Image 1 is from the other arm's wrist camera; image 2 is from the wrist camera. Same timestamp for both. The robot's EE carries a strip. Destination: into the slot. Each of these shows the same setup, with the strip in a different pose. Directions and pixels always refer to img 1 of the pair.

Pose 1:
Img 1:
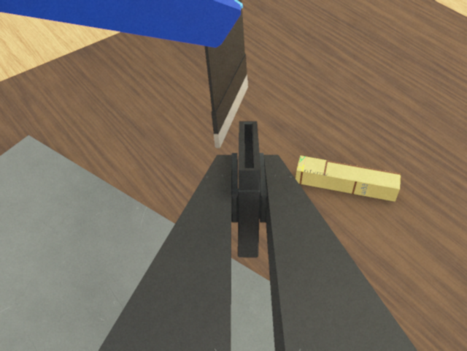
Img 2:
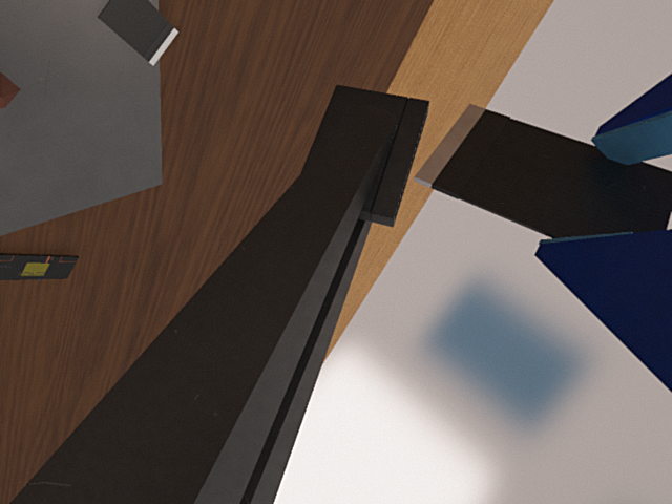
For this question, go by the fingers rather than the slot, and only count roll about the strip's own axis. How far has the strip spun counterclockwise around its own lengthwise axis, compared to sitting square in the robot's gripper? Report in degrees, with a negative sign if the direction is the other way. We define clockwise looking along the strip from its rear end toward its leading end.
-14

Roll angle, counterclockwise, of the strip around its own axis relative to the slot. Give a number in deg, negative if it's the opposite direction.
-14

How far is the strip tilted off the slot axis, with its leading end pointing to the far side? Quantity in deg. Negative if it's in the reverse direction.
14

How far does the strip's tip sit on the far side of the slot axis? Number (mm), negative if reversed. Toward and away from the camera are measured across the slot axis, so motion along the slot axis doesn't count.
5

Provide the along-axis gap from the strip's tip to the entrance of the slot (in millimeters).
6 mm

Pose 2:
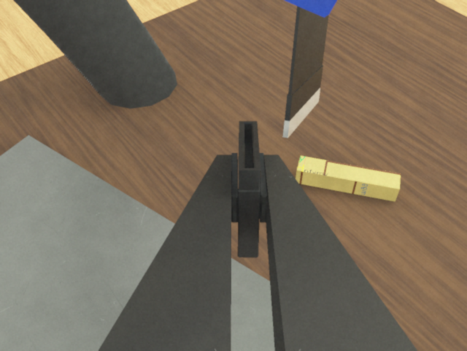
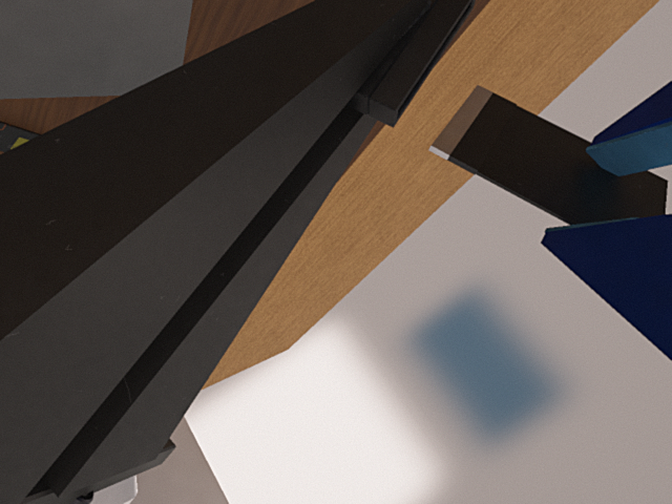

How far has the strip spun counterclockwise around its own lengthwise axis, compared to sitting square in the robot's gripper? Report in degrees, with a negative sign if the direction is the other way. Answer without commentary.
-22

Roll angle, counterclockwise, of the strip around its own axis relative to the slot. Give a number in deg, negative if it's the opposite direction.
-21

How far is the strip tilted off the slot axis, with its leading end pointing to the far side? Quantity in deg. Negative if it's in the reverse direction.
1

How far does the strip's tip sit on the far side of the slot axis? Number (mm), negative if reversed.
1

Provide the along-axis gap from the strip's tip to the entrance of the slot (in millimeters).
7 mm

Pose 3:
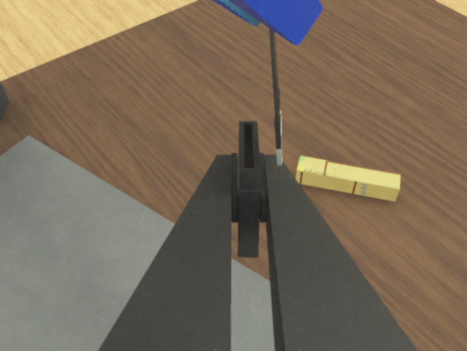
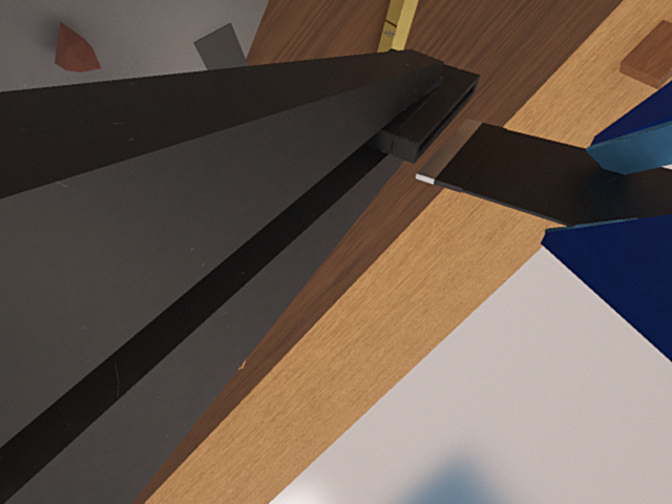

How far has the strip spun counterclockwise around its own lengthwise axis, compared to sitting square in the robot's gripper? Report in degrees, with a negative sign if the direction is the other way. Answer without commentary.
-24

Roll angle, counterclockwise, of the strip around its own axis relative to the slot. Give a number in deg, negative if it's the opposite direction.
-4

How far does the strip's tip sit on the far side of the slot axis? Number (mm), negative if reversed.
1

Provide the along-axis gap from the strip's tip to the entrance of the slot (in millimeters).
0 mm

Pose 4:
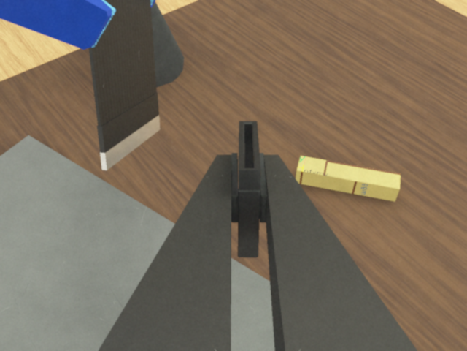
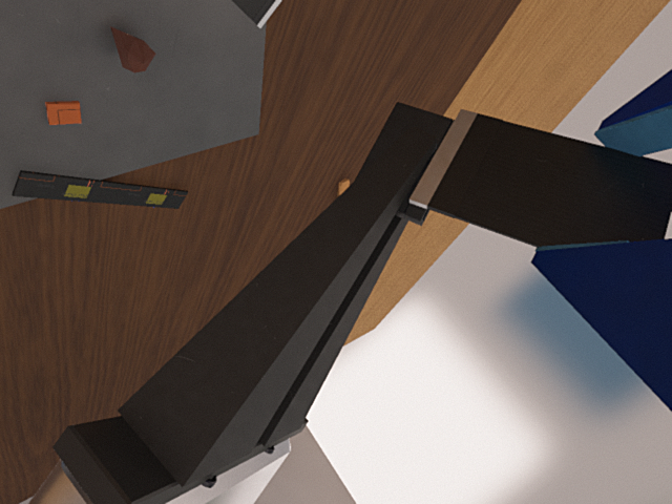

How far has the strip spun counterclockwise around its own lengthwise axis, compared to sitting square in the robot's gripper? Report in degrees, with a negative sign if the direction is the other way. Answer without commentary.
-6

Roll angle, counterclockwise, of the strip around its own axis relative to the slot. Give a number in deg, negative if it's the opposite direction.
-15

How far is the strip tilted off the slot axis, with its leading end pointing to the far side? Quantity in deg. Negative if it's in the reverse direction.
-2

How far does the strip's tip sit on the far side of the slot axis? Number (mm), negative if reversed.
-4

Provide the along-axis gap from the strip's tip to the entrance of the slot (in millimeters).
1 mm

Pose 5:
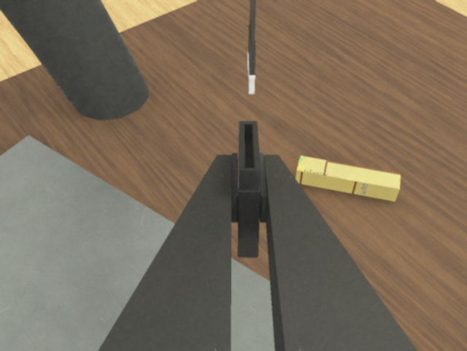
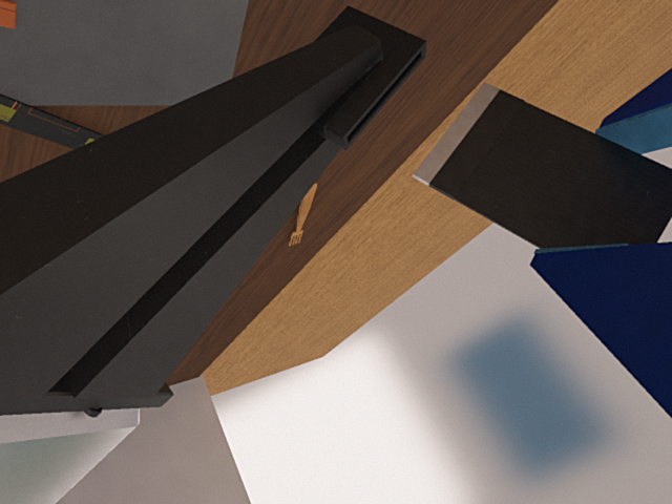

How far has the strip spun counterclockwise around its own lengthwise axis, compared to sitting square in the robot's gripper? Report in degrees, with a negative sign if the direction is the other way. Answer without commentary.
0

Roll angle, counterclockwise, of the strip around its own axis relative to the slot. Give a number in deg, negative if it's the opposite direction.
0

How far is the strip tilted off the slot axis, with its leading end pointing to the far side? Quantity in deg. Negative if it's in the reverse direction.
-1

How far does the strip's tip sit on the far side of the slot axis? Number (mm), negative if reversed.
0

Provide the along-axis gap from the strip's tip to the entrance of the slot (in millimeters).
17 mm
